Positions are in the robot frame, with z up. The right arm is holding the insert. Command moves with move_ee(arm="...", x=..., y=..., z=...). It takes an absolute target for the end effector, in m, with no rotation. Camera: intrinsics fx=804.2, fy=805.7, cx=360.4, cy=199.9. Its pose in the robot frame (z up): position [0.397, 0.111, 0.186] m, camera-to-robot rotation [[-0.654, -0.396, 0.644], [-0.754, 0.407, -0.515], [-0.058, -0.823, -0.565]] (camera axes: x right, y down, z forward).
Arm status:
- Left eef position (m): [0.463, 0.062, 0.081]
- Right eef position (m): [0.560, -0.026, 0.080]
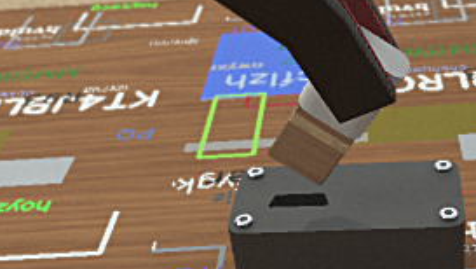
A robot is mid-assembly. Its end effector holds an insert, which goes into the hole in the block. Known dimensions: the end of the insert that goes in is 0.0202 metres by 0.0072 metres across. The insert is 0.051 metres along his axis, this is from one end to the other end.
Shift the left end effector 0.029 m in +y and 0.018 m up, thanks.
move_ee(arm="left", x=0.463, y=0.091, z=0.099)

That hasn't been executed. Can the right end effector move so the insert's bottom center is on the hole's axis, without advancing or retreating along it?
move_ee(arm="right", x=0.565, y=-0.029, z=0.080)
